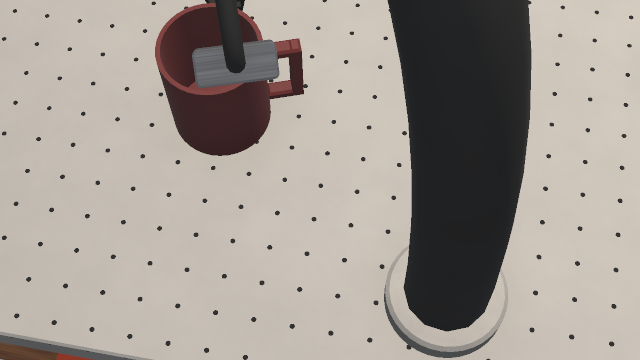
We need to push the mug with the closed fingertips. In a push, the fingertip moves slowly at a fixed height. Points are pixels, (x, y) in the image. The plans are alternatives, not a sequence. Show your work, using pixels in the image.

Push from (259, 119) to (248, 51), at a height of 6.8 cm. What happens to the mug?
Center of mass: (225, 85)
Looking along the push, its line passes 2.2 cm right of the center of mass.
Pushing on the right turns it counterclockwise.
Answer: It slides, and turns counterclockwise by about 35° (seen from above).

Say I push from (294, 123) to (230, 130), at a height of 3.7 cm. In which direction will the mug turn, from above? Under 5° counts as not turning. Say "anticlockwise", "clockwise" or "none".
Center of mass: (225, 85)
Looking along the push, its line passes 3.7 cm left of the center of mass.
Pushing on the left turns it clockwise.
Answer: clockwise

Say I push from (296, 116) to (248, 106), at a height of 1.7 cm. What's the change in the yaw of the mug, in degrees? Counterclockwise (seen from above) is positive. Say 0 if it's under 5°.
Center of mass: (225, 85)
The line of the push goes through the center of mass.
That leaves almost no lever to turn it.
Answer: 0
